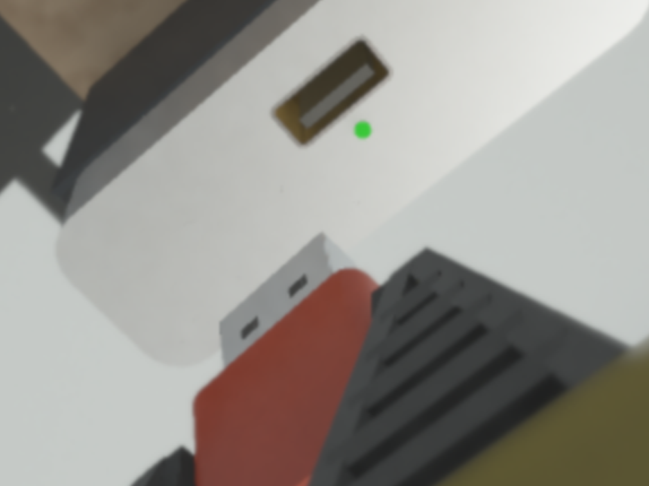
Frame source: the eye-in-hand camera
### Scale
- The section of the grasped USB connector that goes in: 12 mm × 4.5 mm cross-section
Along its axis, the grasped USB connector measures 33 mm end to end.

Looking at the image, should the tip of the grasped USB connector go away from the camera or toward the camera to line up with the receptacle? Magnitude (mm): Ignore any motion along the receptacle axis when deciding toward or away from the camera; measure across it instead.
Toward, 2.4 mm

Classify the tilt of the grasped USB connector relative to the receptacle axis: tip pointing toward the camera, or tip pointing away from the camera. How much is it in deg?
Away, 0.2 deg

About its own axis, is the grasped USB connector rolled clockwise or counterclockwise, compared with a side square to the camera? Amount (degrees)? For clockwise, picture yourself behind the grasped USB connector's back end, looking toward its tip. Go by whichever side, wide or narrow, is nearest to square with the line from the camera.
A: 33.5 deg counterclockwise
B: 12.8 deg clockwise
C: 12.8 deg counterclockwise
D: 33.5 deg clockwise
A

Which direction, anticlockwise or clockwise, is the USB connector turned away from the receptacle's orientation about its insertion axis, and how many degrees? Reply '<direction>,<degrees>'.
anticlockwise,2.1

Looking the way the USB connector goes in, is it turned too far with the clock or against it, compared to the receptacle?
Against it

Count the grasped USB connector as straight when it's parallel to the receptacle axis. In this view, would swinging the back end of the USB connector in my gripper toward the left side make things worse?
No

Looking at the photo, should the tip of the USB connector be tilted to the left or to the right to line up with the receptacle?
To the right.
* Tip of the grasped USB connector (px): [286, 293]
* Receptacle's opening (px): [331, 93]

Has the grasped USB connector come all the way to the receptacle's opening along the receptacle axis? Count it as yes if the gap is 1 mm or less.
No
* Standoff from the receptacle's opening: 43.9 mm
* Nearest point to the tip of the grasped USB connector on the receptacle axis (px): [342, 266]
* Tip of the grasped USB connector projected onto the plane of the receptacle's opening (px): [288, 115]
